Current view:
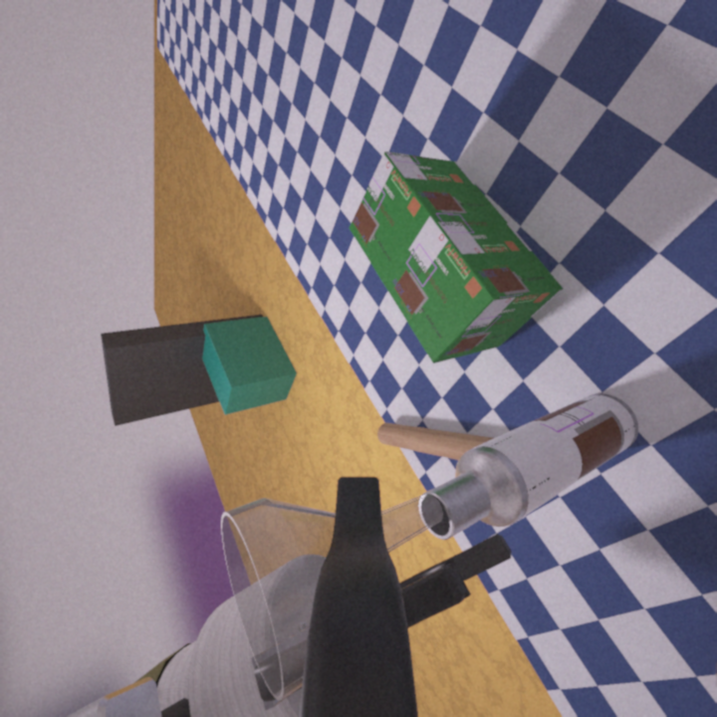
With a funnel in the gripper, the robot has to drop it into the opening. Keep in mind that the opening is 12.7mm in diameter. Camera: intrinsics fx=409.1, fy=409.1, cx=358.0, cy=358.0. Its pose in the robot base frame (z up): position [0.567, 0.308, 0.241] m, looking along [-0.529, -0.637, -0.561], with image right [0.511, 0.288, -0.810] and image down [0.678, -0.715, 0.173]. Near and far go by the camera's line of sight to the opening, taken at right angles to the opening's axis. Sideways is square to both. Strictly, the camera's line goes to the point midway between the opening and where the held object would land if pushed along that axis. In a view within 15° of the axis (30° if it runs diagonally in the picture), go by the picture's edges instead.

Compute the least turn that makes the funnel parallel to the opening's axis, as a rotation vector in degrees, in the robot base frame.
[-3, 2, 0]

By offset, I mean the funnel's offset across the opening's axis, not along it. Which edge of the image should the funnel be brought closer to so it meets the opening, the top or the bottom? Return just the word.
bottom

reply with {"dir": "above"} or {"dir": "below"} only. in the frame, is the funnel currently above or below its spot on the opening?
{"dir": "above"}

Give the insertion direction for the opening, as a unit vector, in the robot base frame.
[0.00, 0.00, -1.00]

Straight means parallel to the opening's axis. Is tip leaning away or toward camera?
toward

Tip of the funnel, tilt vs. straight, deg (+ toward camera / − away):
3°
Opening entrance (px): [434, 516]
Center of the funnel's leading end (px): [432, 507]
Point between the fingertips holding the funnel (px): [358, 532]
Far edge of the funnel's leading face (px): [425, 511]
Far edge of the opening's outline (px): [424, 521]
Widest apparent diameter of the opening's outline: 43 px
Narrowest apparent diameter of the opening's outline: 23 px
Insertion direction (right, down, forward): [0.81, -0.17, 0.56]

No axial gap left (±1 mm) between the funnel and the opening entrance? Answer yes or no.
Yes
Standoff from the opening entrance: 0.04 cm
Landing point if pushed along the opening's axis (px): [433, 507]
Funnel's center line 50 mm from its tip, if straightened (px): [291, 582]
